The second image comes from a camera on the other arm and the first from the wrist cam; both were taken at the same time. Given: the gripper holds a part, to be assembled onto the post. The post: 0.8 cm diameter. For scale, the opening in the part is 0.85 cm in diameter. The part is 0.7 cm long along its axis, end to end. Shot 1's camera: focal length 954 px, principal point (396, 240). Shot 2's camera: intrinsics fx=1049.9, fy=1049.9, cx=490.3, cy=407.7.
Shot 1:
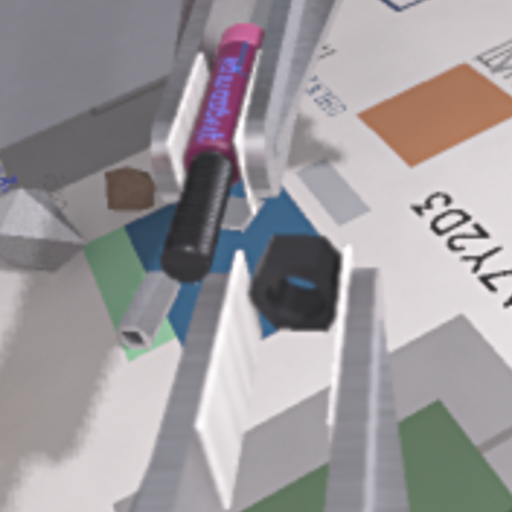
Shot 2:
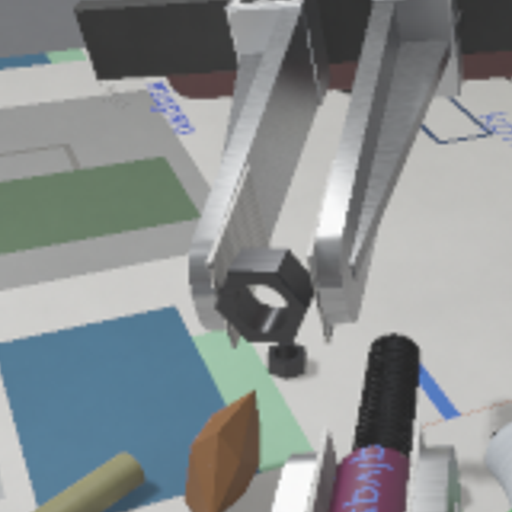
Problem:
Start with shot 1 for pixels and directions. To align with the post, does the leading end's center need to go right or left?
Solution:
left
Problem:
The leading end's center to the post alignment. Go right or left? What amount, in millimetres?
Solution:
18 mm left
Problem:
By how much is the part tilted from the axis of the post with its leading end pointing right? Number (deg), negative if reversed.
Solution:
6
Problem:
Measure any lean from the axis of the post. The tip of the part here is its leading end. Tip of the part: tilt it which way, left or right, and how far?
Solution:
6° to the left
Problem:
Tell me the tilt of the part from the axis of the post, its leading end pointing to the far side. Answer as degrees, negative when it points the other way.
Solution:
-3
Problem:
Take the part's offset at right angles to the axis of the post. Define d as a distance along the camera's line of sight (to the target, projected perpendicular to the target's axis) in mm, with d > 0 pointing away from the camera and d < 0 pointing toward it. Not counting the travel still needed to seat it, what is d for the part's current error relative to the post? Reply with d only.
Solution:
-11
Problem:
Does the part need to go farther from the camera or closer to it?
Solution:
Farther from the camera, by 11 mm.
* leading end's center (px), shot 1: (305, 266)
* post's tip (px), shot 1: (184, 266)
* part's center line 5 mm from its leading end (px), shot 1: (298, 290)
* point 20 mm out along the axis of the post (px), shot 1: (157, 363)
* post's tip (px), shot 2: (395, 353)
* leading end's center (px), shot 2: (260, 308)
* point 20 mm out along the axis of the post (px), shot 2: (405, 278)
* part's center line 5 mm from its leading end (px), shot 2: (270, 290)
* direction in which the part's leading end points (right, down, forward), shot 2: [-0.13, 0.64, -0.76]
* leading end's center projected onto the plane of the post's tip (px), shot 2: (252, 334)
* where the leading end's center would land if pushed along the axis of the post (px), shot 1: (309, 237)
